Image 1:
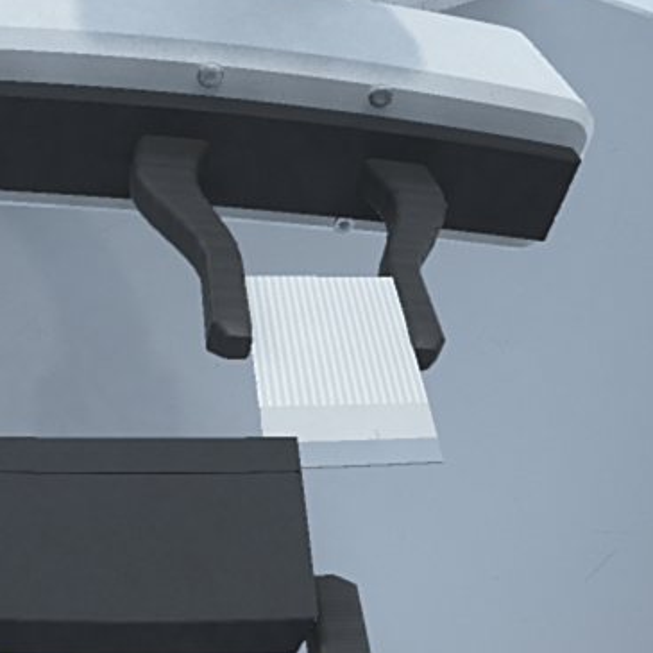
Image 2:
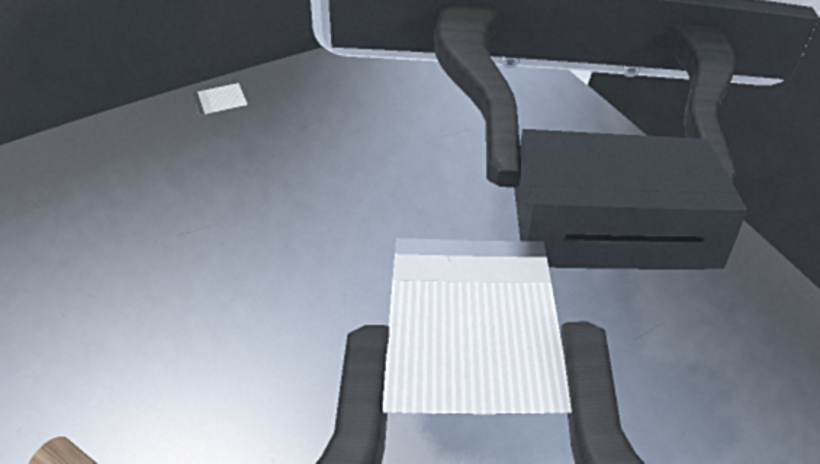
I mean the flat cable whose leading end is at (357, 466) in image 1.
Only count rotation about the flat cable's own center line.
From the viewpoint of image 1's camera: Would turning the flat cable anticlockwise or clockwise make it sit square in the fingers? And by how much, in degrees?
clockwise, 4°

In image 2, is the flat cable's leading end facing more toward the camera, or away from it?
away
